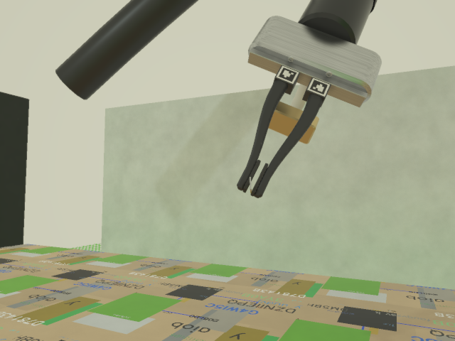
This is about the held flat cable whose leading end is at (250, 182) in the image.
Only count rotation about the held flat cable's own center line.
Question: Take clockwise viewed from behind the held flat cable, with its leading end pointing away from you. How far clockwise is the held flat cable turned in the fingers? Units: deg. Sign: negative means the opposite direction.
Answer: 27

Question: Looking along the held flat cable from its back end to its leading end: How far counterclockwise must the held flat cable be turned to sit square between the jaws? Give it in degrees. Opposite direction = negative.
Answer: 27

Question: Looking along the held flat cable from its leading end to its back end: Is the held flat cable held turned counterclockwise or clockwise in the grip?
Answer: Counterclockwise

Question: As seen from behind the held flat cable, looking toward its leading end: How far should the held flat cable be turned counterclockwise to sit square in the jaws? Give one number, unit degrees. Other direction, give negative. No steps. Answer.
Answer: 27
